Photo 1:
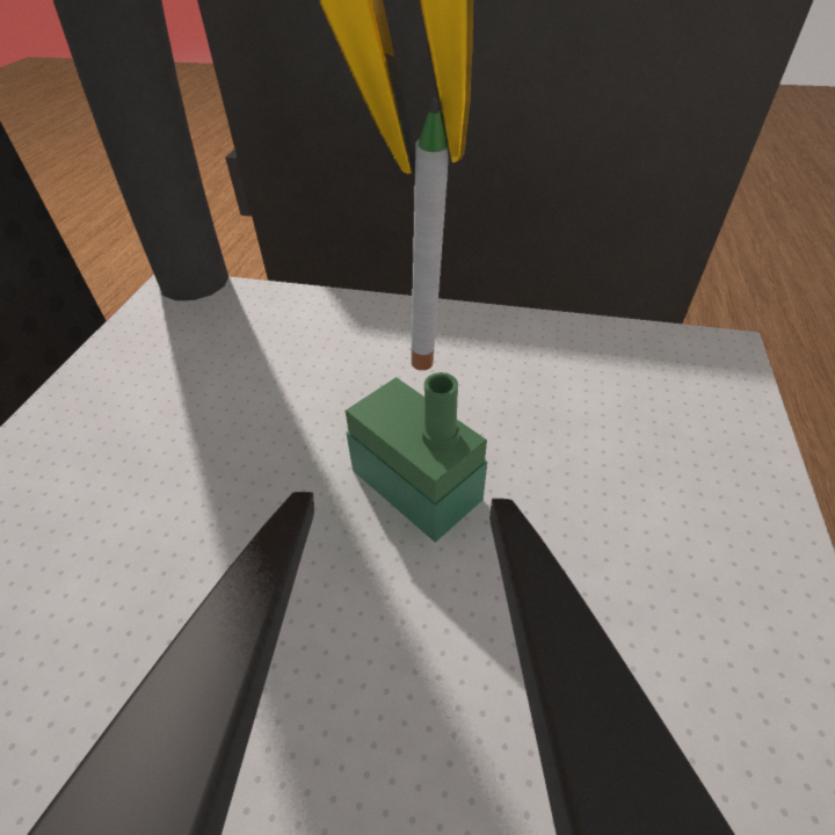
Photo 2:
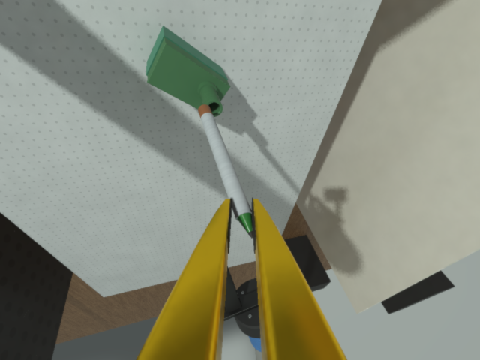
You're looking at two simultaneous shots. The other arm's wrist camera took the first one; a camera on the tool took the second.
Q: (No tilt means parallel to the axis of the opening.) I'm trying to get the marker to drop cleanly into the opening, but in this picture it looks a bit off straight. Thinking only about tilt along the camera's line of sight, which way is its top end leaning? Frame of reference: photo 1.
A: Toward the camera
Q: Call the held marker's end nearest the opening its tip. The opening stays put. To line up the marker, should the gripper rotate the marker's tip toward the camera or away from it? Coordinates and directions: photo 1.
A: Rotate the tip 8.4° toward the camera.
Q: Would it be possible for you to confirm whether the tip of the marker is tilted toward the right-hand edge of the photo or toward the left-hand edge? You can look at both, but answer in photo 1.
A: It is tilted toward the left-hand edge.
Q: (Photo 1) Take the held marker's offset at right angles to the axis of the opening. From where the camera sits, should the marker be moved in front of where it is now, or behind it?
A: in front
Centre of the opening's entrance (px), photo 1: [441, 383]
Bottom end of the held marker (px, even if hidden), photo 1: [422, 363]
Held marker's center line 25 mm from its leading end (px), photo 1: [423, 333]
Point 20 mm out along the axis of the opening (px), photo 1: [441, 358]
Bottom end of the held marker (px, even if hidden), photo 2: [204, 109]
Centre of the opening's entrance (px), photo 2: [214, 108]
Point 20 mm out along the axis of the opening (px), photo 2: [217, 118]
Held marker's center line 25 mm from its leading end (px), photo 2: [209, 124]
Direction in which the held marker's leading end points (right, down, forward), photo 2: [-0.32, -0.78, 0.53]
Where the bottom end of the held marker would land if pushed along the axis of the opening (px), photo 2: [202, 104]
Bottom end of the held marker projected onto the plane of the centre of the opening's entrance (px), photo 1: [422, 375]
